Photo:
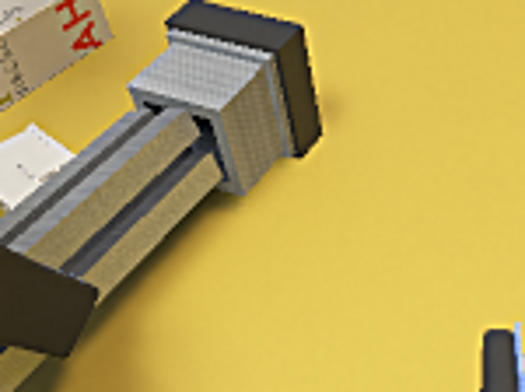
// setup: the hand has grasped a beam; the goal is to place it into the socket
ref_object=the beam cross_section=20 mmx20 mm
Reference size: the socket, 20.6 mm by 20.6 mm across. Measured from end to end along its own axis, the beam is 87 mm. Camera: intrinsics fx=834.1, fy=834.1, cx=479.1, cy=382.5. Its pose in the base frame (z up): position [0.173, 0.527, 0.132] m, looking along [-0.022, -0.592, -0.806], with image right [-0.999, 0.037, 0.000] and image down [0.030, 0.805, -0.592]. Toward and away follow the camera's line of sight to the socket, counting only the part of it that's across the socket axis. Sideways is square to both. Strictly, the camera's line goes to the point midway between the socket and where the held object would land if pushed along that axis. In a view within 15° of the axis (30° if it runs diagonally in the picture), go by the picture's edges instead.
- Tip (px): (177, 143)
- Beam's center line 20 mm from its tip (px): (129, 187)
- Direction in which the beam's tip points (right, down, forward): [0.38, -0.72, 0.58]
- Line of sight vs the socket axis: 55 degrees
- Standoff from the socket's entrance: 2.7 mm
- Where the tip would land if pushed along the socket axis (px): (183, 137)
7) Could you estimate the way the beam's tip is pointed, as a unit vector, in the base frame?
[-0.42, -0.91, -0.04]
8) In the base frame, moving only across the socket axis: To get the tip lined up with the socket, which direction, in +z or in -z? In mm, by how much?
1.5 mm -z
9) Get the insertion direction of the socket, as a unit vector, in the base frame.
[-0.42, -0.91, 0.00]
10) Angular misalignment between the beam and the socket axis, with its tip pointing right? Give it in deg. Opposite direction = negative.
+2
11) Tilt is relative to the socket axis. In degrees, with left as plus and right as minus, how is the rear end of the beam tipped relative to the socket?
+2°
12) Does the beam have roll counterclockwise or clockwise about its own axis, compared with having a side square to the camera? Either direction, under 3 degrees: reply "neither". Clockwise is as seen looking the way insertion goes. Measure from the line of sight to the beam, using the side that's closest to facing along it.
Clockwise
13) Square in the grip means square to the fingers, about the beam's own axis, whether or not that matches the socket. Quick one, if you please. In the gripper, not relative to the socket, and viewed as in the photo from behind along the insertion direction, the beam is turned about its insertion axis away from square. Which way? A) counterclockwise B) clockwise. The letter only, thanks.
A
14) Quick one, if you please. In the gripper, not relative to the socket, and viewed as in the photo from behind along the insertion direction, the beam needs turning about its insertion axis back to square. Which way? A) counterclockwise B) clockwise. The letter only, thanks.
B
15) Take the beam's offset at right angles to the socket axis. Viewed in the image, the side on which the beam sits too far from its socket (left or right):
Left
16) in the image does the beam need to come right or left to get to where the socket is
right
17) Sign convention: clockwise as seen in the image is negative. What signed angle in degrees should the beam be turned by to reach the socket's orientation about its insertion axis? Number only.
-16
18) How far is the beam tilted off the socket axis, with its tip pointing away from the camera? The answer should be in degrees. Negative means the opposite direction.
+2
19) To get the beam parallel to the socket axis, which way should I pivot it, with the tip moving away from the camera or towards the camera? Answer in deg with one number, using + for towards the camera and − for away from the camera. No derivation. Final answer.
+2
